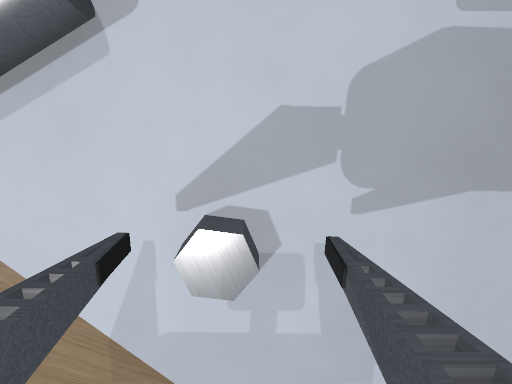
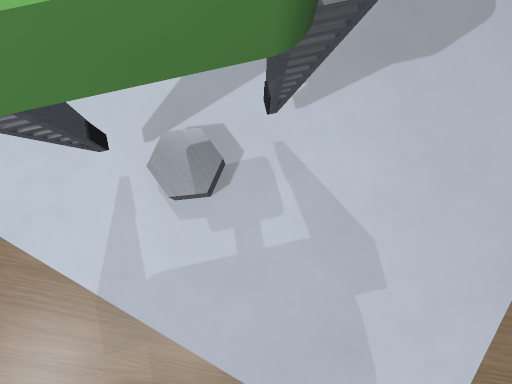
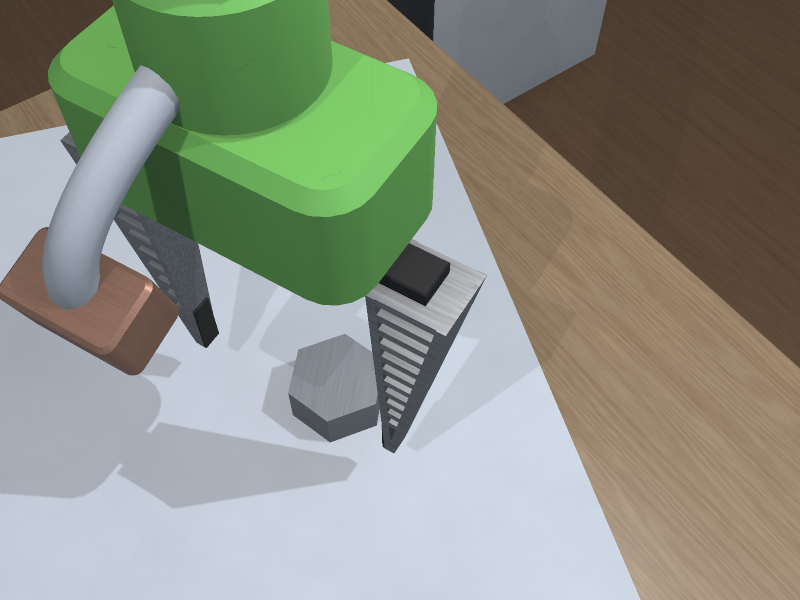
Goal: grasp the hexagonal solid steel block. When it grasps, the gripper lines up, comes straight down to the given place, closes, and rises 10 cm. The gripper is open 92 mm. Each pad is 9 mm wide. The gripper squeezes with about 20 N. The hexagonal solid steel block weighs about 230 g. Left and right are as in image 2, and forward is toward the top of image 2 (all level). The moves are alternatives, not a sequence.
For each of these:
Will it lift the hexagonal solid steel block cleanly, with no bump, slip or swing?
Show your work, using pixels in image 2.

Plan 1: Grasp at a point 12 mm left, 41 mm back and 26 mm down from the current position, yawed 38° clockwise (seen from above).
Open fingertips: [107, 169] and [240, 232]
Their height above the table: 6 mm
Way in: clear.
The fingers overlap it by 15 mm from their tips.
They meet a corner or a slope.
That's too steep for friction to hold.
Answer: No

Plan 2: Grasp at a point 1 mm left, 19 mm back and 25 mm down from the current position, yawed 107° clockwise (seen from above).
Open fingertips: [185, 239] and [198, 94]
Their height above the table: 7 mm
Way in: clear.
The fingers overlap it by 14 mm from their tips.
Width at the pads: 41 mm
Once gripped, the pads press on it about 10° from head-on.
Weight: about 230 g
Center of mass: [187, 165], 2 mm horizontally from the middle of where it's gripped
The pads can hold that.
Answer: Yes

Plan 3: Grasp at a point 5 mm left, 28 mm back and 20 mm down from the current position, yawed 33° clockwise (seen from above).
Open fingertips: [112, 152] and [253, 203]
Their height above the table: 13 mm
Way in: clear.
The fingers overlap it by 9 mm from their tips.
Width at the pads: 39 mm
Once gripped, the pads press on it head-on.
Weight: about 230 g
Center of mass: [187, 165], 9 mm horizontally from the middle of where it's gripped
The pads can hold that.
Answer: Yes

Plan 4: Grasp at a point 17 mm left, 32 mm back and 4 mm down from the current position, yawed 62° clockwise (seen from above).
Open fingertips: [106, 121] and [208, 242]
Their height above the table: 29 mm
Way in: clear.
Between the pads: nothing. They close 7 mm short of it.
Answer: No

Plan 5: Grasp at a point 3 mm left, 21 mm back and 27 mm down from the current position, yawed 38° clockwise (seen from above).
Open fingertips: [123, 137] and [254, 199]
Their height above the table: 6 mm
Way in: clear.
The fingers overlap it by 16 mm from their tips.
Width at the pads: 39 mm
Once gripped, the pads press on it head-on.
Weight: about 230 g
Center of mass: [187, 165], 1 mm horizontally from the middle of where it's gripped
The pads can hold that.
Answer: Yes

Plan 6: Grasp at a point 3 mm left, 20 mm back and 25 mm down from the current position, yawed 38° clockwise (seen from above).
Open fingertips: [122, 136] and [254, 198]
Their height above the table: 8 mm
Way in: clear.
The fingers overlap it by 14 mm from their tips.
Width at the pads: 39 mm
Once gripped, the pads press on it head-on.
Weight: about 230 g
Center of mass: [187, 165], 1 mm horizontally from the middle of where it's gripped
The pads can hold that.
Answer: Yes

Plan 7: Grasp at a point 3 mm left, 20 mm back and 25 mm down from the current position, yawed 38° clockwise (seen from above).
Open fingertips: [122, 135] and [254, 197]
Their height above the table: 8 mm
Way in: clear.
The fingers overlap it by 13 mm from their tips.
Width at the pads: 39 mm
Once gripped, the pads press on it head-on.
Weight: about 230 g
Center of mass: [187, 165], 0 mm horizontally from the middle of where it's gripped
The pads can hold that.
Answer: Yes

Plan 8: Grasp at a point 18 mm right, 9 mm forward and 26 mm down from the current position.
Open fingertips: [150, 138] and [292, 106]
Their height above the table: 7 mm
Way in: clear.
The fingers overlap it by 14 mm from their tips.
They only catch its edge, so the first finger pushes it aside.
Answer: No
